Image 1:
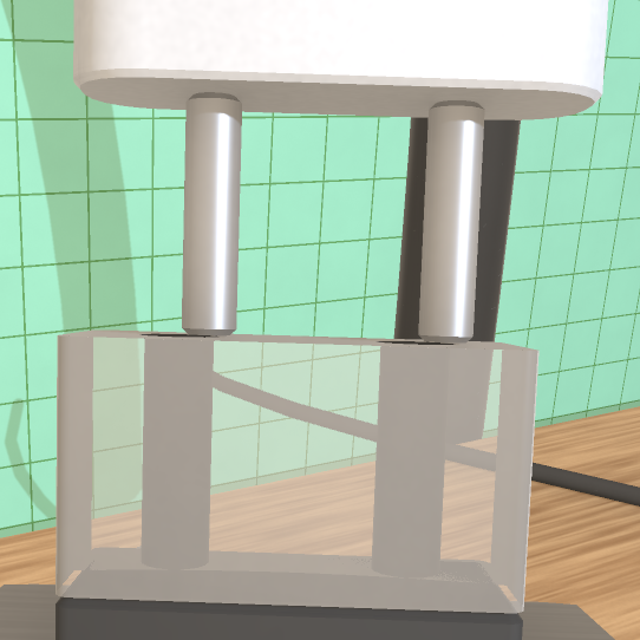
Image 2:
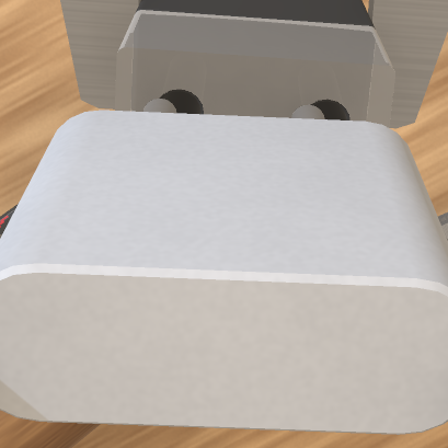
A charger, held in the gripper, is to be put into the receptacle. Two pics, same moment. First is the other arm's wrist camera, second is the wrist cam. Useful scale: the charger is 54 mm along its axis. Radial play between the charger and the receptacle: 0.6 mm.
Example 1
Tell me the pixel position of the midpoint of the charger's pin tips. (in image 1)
(327, 338)

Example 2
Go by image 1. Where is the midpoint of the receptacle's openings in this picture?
(297, 339)

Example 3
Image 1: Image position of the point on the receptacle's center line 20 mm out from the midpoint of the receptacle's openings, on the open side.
(305, 82)

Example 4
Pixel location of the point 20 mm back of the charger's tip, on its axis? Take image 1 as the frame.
(336, 81)

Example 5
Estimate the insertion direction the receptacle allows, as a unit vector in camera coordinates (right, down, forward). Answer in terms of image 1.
[-0.03, 0.99, 0.12]

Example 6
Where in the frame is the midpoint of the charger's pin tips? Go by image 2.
(234, 116)

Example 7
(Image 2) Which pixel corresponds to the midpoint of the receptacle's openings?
(252, 117)

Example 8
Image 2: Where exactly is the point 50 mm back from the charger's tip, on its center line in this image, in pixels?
(224, 328)

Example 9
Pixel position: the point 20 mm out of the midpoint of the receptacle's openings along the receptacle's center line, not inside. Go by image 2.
(253, 180)

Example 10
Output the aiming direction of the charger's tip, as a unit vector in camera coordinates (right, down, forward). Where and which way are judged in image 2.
[-0.01, -0.30, 0.95]

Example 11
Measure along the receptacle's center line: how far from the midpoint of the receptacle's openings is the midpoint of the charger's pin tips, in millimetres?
0 mm

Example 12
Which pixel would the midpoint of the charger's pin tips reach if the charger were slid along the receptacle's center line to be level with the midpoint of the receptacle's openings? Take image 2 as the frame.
(234, 115)

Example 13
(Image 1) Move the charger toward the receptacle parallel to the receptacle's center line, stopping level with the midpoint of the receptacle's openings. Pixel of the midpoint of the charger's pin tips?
(327, 340)

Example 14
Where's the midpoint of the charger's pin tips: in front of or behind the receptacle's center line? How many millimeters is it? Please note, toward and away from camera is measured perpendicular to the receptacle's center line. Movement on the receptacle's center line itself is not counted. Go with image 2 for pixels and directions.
0 mm

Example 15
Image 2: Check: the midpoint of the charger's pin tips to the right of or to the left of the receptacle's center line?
left

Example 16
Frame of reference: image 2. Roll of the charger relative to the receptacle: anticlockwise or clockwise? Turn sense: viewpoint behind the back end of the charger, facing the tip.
anticlockwise

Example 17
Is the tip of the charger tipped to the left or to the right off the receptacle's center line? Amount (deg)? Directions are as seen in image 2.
0°
